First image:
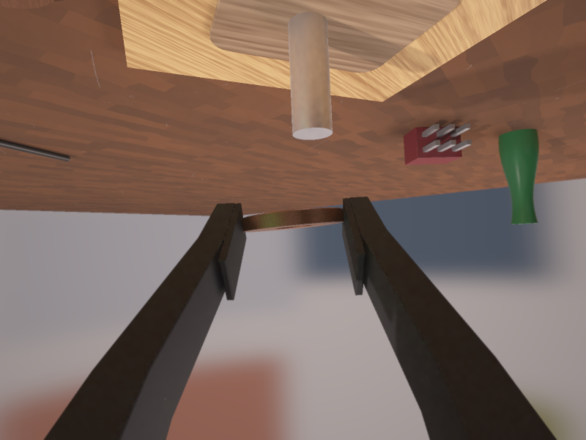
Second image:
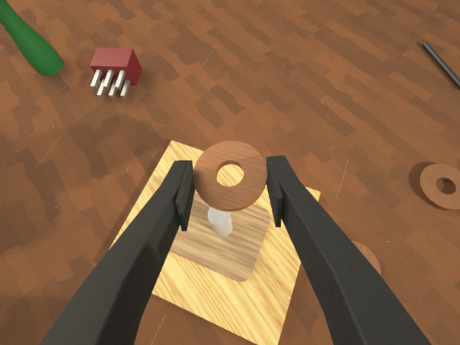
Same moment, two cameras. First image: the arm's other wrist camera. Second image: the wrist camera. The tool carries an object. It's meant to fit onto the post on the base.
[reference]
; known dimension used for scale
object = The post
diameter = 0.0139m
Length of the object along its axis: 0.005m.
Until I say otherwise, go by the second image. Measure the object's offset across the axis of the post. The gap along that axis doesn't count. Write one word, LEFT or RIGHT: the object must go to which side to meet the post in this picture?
LEFT

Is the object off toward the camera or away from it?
away

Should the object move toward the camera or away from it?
toward

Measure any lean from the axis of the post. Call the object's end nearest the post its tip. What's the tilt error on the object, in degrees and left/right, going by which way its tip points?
3° right

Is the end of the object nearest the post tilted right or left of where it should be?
right

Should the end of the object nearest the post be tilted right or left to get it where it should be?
left
